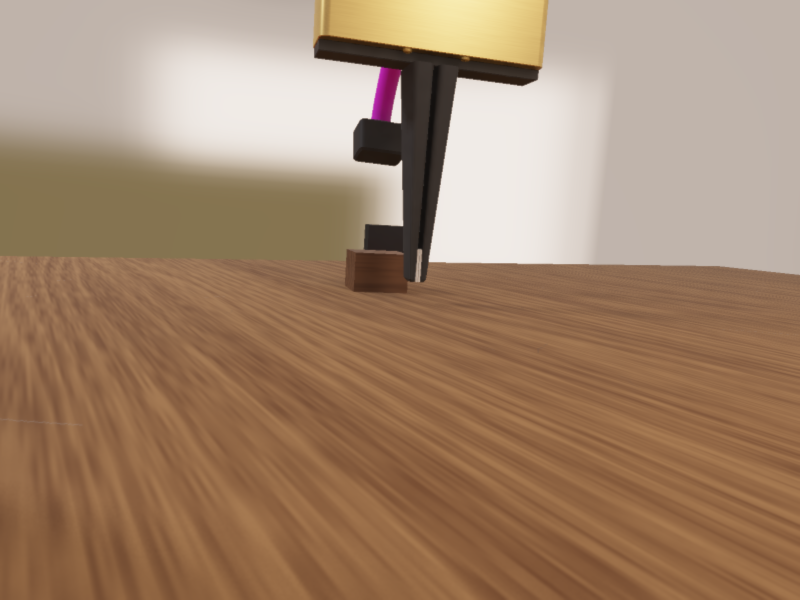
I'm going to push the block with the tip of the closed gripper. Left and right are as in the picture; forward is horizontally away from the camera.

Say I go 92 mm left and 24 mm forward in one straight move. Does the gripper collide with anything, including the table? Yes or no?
No
